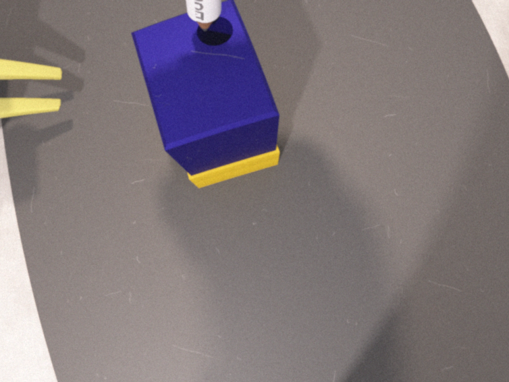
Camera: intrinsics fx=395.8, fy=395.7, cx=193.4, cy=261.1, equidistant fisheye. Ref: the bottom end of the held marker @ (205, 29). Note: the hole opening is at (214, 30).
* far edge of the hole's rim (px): (210, 16)
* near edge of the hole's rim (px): (219, 45)
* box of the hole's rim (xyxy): [196, 16, 233, 45]
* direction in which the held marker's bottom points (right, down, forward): [0.05, -0.02, 1.00]
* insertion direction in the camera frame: [0.18, -0.03, 0.98]
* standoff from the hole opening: 1.6 mm
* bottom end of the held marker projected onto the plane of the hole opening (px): (205, 31)
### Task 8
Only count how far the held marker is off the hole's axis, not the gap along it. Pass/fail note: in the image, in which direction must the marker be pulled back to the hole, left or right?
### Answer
Right
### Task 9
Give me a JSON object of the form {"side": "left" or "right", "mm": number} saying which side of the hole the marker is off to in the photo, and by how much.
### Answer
{"side": "left", "mm": 4.1}
